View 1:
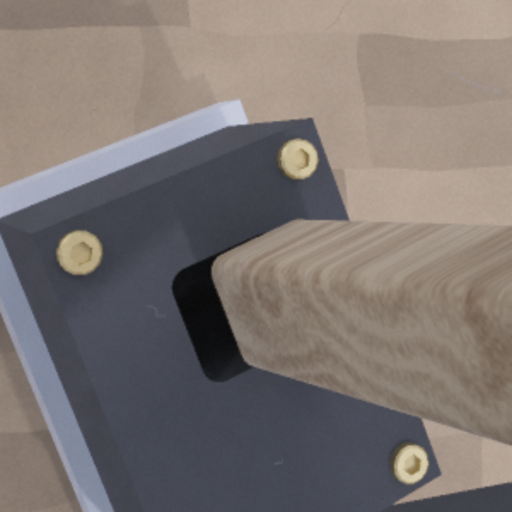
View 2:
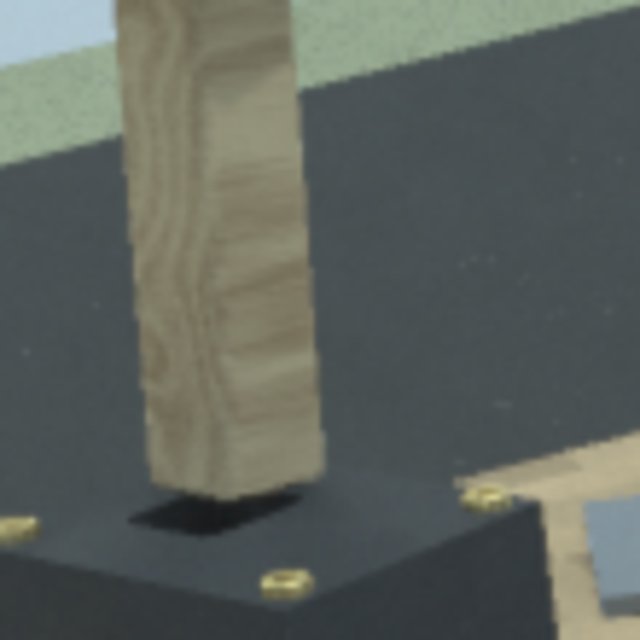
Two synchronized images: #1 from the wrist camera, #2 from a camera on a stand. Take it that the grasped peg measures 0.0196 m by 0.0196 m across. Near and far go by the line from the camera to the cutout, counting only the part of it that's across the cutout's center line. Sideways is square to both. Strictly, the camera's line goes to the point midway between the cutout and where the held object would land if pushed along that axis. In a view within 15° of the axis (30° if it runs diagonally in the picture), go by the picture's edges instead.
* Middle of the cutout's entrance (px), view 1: (242, 307)
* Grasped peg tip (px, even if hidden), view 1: (276, 291)
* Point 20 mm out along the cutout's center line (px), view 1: (287, 323)
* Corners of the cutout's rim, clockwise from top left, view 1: (165, 276), (274, 227), (315, 335), (209, 389)
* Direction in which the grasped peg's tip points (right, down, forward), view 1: [-0.49, 0.05, 0.87]
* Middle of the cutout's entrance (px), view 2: (215, 509)
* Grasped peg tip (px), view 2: (238, 482)
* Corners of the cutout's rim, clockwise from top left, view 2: (117, 521), (220, 481), (312, 497), (209, 539)
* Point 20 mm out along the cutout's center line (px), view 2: (195, 378)
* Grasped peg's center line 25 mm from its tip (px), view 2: (225, 315)
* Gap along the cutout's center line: 2.4 mm
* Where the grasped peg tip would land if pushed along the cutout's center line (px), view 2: (240, 497)
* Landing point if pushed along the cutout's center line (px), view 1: (270, 290)
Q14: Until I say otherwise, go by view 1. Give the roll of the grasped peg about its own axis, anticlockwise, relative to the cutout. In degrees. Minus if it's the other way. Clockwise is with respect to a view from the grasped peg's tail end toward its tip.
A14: 0
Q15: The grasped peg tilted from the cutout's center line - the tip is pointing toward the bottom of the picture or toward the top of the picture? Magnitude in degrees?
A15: 3° down
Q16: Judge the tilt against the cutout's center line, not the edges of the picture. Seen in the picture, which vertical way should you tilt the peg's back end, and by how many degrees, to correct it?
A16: Down, 3°
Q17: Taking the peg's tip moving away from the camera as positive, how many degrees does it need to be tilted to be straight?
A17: 4°
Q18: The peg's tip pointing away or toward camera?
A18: toward
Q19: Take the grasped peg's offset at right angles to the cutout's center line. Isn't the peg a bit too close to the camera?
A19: No
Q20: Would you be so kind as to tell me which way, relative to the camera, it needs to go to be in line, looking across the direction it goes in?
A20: Toward the camera
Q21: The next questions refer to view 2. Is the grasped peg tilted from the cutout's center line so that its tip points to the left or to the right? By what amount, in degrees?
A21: 4° left
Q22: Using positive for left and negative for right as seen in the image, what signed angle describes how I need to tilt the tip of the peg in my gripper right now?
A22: -4°
